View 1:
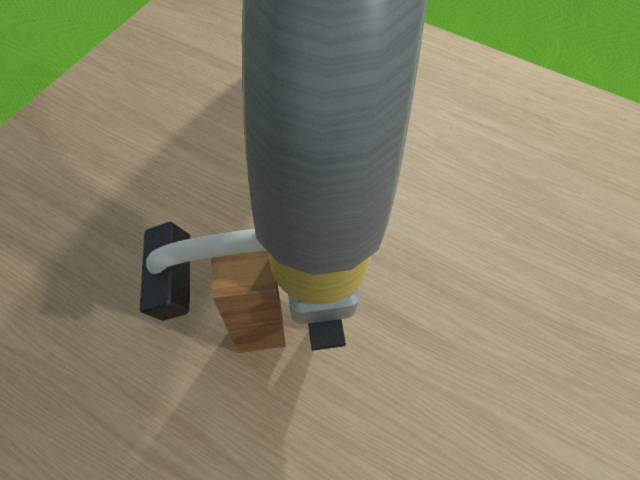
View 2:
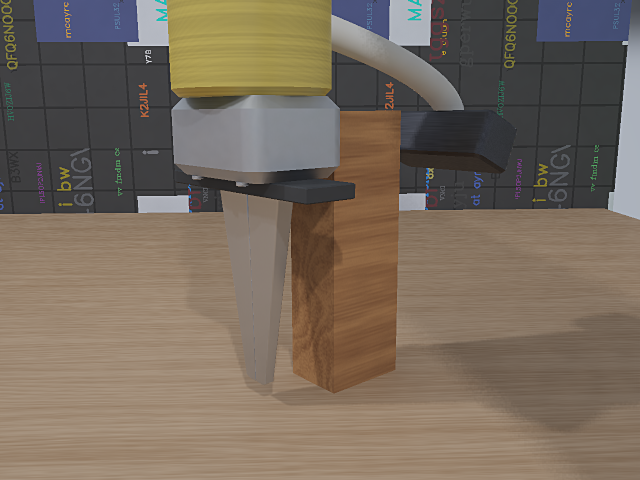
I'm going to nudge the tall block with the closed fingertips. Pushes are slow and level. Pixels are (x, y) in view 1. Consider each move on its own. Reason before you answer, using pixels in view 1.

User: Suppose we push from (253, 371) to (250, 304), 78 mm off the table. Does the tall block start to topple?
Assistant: Center of mass: (253, 307)
The push is 78 mm up, and the edge of the base is 15 mm past the center of mass.
Tipping takes table friction over about 0.2, and most tables have more.
Answer: Yes

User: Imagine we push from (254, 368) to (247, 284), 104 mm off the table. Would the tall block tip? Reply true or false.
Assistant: Center of mass: (253, 307)
The push is 104 mm up, and the edge of the base is 15 mm past the center of mass.
Tipping takes table friction over about 0.1, and most tables have more.
Answer: true
